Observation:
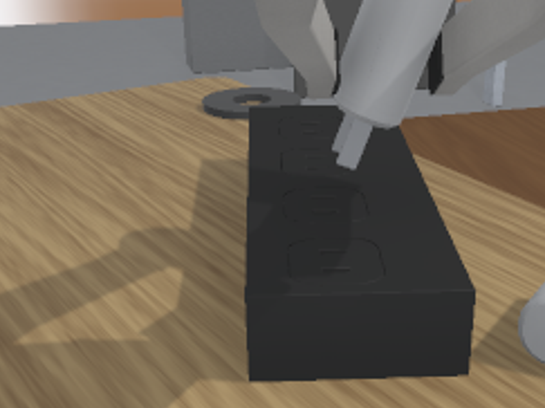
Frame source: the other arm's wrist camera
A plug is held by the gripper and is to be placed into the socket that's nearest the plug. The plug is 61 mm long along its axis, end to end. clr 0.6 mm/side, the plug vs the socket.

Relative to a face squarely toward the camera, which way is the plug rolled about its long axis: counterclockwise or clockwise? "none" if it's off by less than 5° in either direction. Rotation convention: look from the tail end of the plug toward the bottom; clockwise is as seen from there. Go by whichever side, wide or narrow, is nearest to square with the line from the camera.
Counterclockwise

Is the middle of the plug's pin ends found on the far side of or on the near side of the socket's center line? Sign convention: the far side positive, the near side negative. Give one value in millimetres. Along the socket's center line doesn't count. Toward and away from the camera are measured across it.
9.2

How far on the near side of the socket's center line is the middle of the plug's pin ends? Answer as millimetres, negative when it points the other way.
-9.2

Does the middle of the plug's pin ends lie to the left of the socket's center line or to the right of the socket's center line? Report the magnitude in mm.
Right, 5.7 mm

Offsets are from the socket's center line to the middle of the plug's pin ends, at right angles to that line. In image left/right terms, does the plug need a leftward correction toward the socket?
Yes

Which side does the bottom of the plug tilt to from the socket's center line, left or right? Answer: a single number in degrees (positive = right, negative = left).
-21.1
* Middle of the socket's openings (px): [324, 204]
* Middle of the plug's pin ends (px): [342, 159]
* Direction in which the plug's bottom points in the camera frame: [-0.35, 0.80, 0.48]
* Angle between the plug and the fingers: 59.9°

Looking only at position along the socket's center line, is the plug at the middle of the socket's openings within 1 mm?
No
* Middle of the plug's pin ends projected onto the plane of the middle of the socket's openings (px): [342, 194]
